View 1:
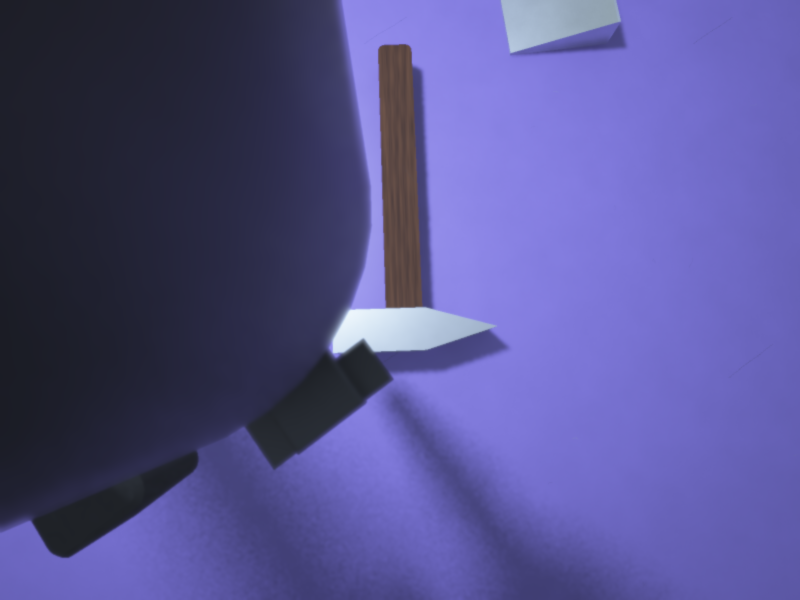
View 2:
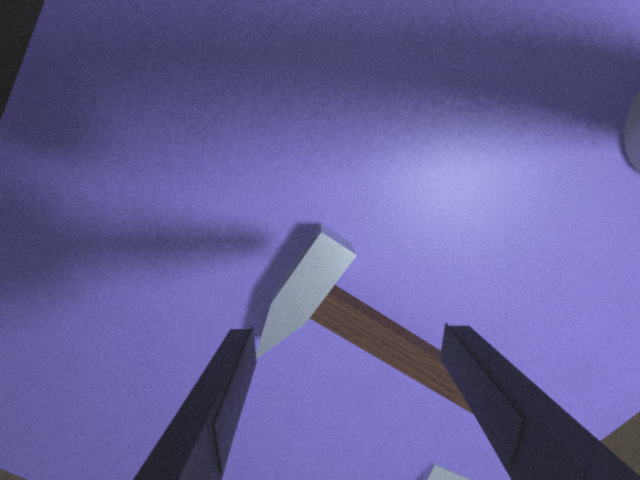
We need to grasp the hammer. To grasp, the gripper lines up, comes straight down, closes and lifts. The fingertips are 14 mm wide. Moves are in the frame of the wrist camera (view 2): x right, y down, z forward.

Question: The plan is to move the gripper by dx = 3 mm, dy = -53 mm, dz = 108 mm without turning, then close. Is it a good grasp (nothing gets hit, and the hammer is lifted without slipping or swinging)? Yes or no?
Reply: No
